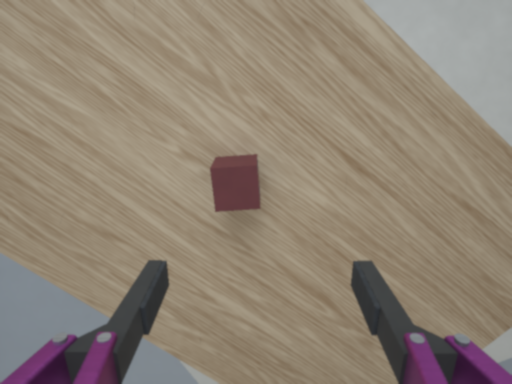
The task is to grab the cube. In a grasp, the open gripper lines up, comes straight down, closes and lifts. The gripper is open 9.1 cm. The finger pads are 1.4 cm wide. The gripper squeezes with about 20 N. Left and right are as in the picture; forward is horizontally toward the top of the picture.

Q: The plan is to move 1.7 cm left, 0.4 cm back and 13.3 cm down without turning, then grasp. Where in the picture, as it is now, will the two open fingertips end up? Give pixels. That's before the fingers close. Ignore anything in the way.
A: (187, 190) and (292, 190)

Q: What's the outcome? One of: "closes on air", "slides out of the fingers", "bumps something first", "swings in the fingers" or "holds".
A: holds

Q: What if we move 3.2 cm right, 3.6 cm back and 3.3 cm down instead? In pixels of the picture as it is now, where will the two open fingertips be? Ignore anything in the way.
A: (237, 294) and (384, 294)

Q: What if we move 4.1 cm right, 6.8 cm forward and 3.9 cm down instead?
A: (252, 122) and (422, 121)

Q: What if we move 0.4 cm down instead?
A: (171, 268) and (350, 268)

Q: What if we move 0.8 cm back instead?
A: (169, 285) and (350, 286)

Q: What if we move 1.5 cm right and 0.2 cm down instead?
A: (198, 270) and (380, 270)

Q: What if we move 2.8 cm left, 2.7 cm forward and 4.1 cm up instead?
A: (56, 271) and (308, 271)

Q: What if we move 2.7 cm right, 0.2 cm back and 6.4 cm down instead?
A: (231, 222) and (367, 222)

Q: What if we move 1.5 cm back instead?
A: (170, 297) and (348, 297)
